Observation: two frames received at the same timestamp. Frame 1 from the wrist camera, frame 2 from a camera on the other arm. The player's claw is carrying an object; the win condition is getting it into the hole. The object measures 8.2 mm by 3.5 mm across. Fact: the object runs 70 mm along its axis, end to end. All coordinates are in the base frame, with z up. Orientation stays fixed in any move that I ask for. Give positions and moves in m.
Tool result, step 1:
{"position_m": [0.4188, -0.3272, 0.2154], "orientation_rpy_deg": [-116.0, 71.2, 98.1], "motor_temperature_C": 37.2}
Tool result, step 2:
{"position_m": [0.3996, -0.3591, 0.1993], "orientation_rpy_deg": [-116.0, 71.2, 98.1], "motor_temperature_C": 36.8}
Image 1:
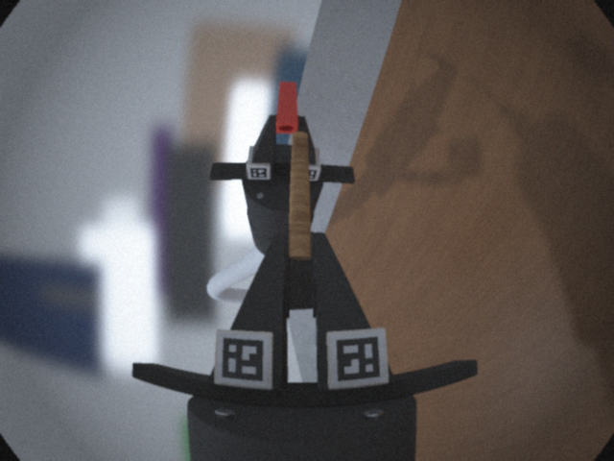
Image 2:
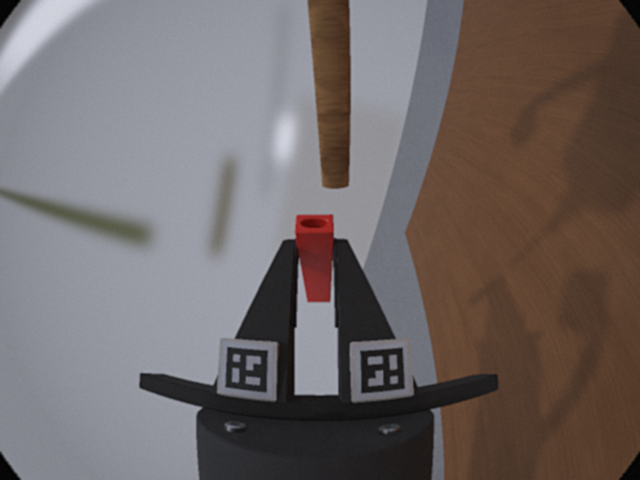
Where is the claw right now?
[0.3996, -0.3591, 0.1993]
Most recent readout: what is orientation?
[-116.0, 71.2, 98.1]
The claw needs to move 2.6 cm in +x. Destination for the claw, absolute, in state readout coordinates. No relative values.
[0.4256, -0.3591, 0.1993]
